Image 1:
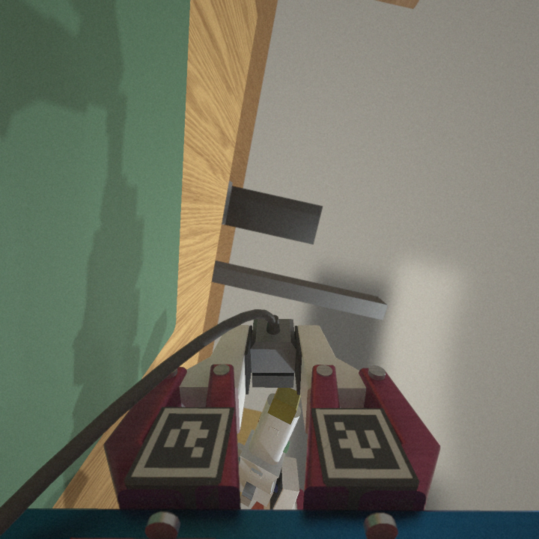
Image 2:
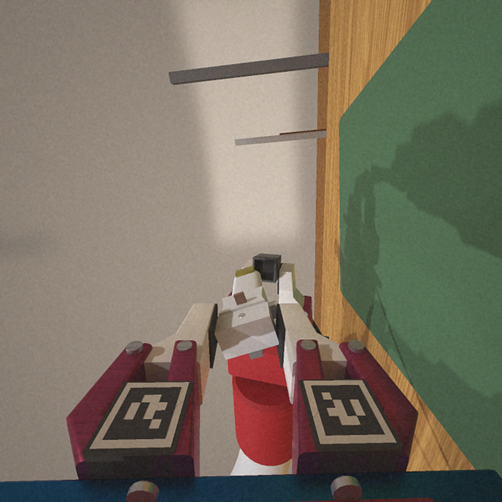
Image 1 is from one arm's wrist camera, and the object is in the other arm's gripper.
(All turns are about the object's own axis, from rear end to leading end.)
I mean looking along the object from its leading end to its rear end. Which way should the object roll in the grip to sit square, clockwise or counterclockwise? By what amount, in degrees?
Counterclockwise, 19 degrees

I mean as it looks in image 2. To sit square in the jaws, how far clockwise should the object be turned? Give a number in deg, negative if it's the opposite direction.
19
